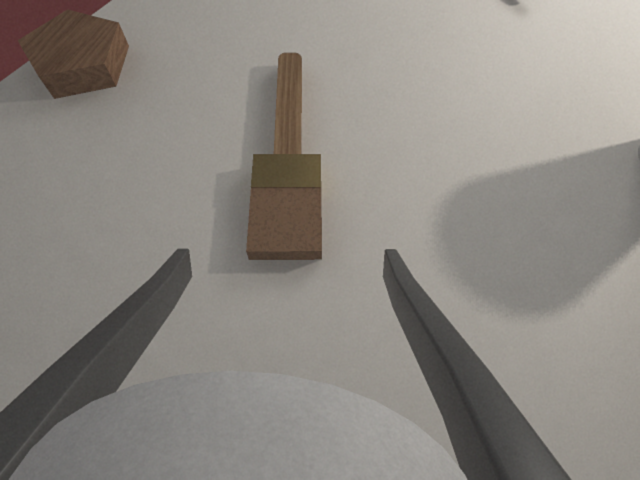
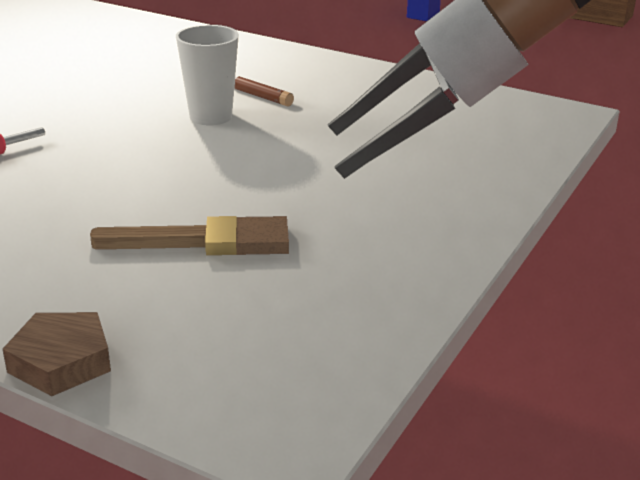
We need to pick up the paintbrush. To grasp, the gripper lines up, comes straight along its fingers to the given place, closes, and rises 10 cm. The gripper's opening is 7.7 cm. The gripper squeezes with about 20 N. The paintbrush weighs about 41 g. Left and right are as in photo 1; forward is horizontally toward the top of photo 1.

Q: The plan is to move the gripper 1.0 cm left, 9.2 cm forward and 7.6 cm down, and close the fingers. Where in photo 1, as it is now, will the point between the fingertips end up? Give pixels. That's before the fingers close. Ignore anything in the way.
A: (282, 182)

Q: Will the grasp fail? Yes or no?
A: No

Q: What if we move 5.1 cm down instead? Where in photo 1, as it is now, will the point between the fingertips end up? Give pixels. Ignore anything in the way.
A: (292, 305)

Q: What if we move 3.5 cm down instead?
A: (291, 294)

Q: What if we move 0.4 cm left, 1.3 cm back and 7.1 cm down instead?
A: (285, 342)

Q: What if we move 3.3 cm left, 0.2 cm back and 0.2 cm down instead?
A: (205, 269)
